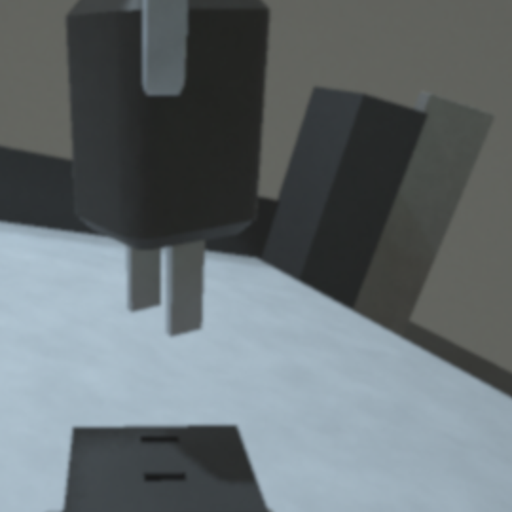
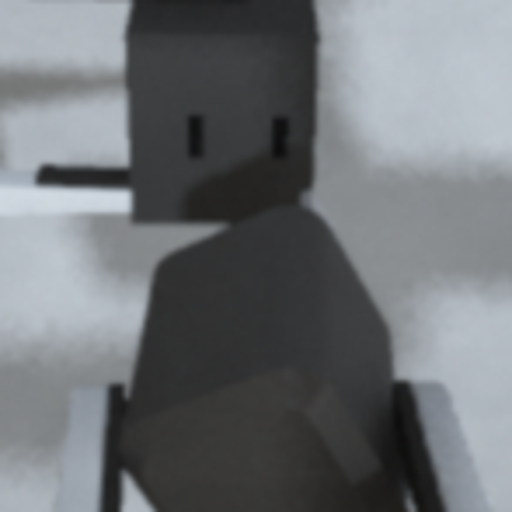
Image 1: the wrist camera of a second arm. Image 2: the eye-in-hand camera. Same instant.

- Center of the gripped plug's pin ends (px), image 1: [163, 320]
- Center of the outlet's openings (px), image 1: [162, 457]
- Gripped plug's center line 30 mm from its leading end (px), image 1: [164, 142]
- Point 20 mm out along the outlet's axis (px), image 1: [163, 355]
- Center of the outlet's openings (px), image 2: [237, 137]
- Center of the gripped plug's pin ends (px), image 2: [274, 226]
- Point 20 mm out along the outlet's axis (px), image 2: [237, 206]
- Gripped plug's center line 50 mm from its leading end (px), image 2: [263, 503]
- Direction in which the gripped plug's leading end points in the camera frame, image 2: [0.11, -0.41, 0.91]
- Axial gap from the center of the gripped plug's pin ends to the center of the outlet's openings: 24.6 mm
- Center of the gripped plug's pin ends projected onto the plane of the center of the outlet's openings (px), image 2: [269, 139]
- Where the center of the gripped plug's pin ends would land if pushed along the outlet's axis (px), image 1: [161, 443]
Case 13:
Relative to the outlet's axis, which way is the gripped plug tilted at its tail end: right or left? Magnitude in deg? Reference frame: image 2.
Left, 3°
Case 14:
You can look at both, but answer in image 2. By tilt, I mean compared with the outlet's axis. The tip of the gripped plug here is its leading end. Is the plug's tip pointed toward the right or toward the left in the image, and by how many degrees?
Toward the right, 3°
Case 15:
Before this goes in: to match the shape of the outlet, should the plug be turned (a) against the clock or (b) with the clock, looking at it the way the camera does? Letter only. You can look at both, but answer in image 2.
b
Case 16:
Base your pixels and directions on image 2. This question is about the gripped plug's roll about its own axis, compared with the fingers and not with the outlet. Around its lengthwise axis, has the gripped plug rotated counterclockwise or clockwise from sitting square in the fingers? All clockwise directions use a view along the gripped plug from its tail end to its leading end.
Counterclockwise
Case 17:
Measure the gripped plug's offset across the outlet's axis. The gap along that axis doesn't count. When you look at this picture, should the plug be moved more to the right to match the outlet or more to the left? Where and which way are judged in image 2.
left
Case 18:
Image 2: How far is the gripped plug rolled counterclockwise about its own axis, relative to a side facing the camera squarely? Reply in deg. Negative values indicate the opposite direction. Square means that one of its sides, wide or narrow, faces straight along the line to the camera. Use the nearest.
29
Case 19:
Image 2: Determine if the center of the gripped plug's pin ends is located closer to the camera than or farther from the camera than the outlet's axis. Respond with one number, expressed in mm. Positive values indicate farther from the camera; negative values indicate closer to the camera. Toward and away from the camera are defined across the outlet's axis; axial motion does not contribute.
0.4
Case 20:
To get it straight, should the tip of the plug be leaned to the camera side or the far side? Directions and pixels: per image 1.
Lean it 3° to the camera side.
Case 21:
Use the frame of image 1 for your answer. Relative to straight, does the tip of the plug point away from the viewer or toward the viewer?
away
